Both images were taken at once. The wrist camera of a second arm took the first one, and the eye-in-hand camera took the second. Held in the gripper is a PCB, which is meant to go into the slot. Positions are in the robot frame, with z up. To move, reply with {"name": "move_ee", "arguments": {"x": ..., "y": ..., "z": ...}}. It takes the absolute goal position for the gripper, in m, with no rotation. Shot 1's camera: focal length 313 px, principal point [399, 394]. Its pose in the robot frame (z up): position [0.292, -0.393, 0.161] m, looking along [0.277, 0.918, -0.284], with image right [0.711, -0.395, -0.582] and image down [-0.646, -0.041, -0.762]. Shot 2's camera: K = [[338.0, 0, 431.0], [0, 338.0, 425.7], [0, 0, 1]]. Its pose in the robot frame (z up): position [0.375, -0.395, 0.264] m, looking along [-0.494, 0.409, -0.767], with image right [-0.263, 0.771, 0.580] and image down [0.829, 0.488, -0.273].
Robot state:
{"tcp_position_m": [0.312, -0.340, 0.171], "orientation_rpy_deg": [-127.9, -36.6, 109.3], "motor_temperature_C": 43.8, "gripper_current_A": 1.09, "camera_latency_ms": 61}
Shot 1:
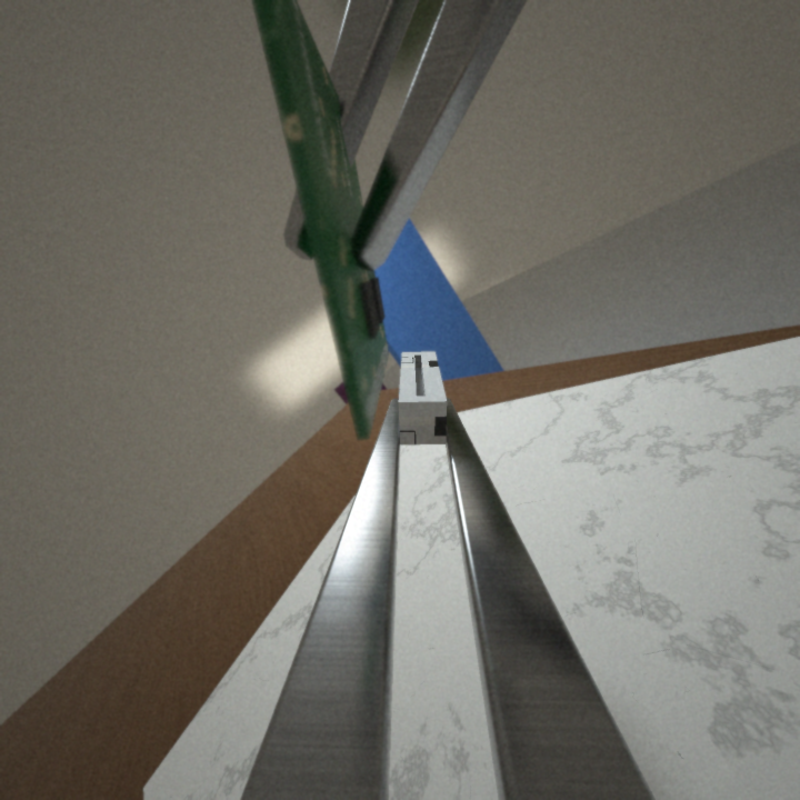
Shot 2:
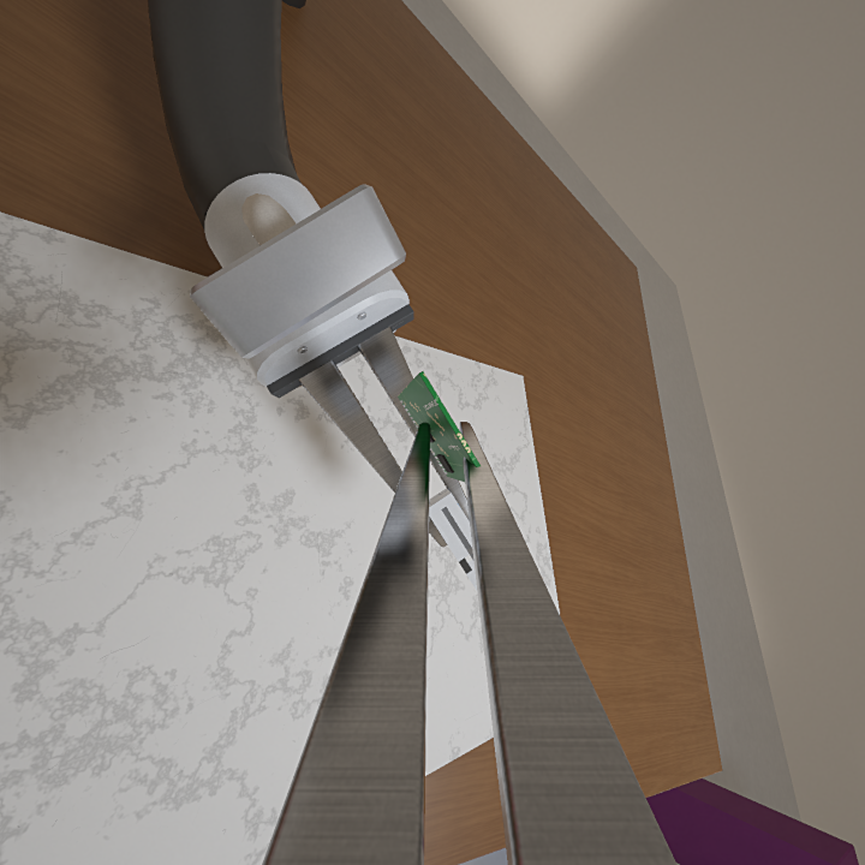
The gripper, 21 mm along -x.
{"name": "move_ee", "arguments": {"x": 0.291, "y": -0.340, "z": 0.171}}
